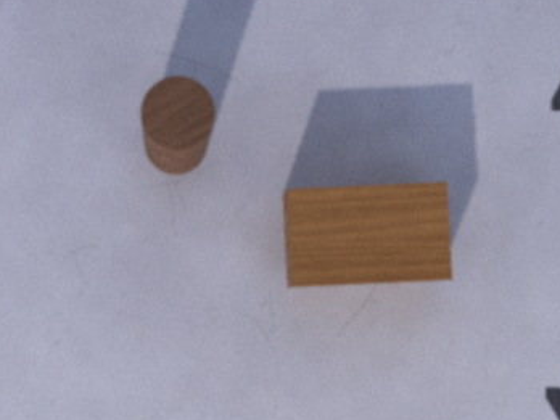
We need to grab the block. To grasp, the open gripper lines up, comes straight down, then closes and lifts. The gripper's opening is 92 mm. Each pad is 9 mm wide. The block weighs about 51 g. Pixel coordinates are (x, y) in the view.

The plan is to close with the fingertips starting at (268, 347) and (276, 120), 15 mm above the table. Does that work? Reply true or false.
false
